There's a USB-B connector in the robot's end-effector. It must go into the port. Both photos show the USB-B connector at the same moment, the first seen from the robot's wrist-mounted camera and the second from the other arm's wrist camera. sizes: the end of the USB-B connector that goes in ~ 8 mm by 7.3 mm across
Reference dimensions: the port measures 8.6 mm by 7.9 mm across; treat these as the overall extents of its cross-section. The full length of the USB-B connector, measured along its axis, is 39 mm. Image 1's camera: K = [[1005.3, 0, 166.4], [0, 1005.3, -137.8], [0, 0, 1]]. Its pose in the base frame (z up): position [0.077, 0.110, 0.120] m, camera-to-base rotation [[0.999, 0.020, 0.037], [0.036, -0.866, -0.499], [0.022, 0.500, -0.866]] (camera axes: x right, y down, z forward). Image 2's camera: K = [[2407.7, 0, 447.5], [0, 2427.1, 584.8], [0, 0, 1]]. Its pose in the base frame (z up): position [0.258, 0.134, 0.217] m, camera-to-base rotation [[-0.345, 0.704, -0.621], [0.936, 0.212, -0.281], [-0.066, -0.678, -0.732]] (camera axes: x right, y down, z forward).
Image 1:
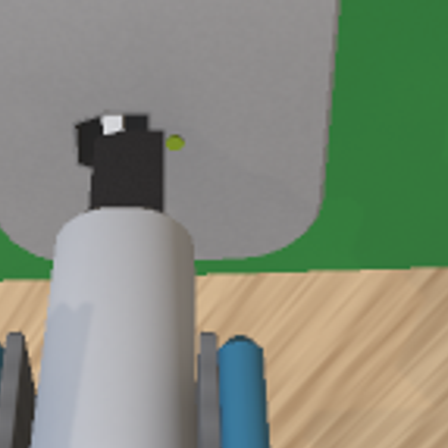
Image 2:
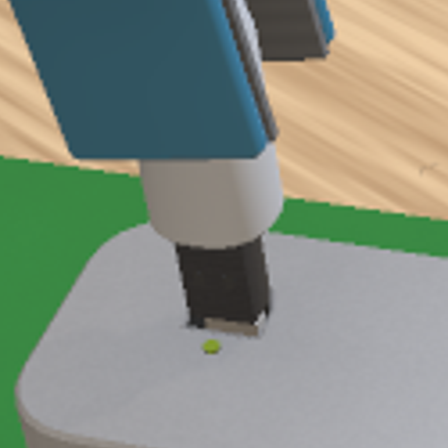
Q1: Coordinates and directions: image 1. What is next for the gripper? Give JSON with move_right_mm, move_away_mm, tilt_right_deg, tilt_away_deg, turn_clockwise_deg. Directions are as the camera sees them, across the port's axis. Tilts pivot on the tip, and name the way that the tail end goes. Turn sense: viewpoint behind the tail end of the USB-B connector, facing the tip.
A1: {"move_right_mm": -1.9, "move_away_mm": 1.5, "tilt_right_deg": 2, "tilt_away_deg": -2, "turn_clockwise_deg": -1}
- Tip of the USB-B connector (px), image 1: (130, 154)
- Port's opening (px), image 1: (113, 143)
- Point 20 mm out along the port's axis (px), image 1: (108, 304)
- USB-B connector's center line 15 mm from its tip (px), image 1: (123, 279)
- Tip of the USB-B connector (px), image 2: (234, 301)
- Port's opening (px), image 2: (233, 309)
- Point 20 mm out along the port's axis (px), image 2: (208, 165)
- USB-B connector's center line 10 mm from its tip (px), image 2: (220, 228)
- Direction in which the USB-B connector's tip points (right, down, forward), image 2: [0.09, 0.71, 0.70]
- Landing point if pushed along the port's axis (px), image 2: (238, 322)
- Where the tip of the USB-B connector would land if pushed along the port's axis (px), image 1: (130, 133)
